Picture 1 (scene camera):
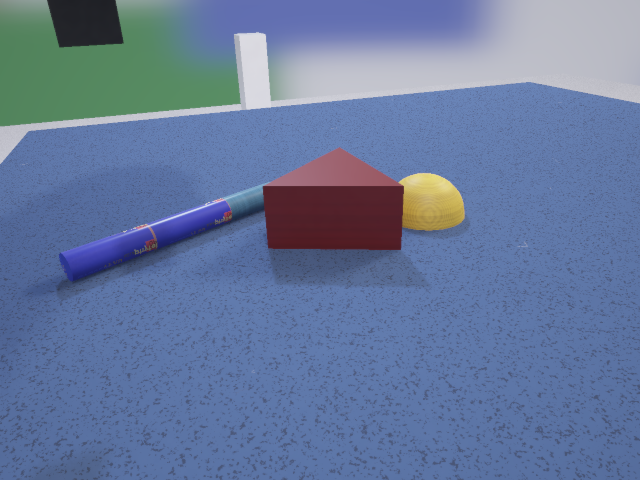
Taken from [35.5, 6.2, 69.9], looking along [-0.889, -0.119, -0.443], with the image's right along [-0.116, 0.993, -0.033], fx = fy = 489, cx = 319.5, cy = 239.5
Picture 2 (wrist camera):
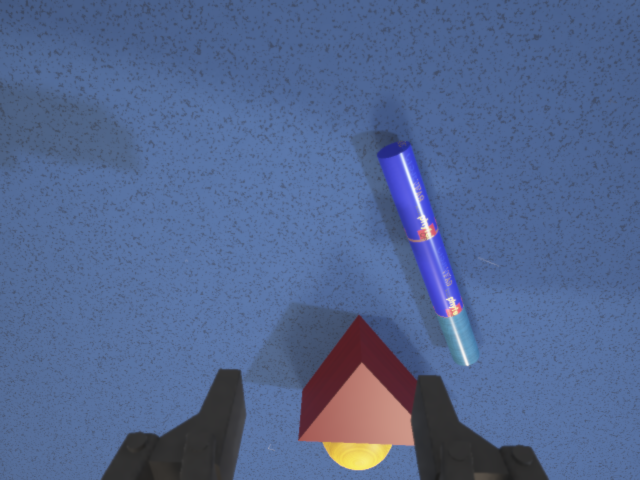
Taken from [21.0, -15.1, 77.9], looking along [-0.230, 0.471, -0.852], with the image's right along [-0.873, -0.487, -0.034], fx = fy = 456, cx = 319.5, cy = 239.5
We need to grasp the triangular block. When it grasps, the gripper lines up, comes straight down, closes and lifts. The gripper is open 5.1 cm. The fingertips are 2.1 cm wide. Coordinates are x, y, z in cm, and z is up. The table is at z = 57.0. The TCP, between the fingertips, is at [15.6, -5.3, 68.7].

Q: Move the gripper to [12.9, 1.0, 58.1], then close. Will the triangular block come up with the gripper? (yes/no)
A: no

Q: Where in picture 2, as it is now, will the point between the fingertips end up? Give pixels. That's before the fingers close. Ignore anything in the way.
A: [318, 325]

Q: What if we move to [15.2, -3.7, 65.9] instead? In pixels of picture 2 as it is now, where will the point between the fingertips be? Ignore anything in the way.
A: [317, 362]

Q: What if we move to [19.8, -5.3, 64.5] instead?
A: [228, 258]

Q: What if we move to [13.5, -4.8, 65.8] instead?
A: [372, 359]

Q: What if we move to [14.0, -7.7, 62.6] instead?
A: [396, 251]
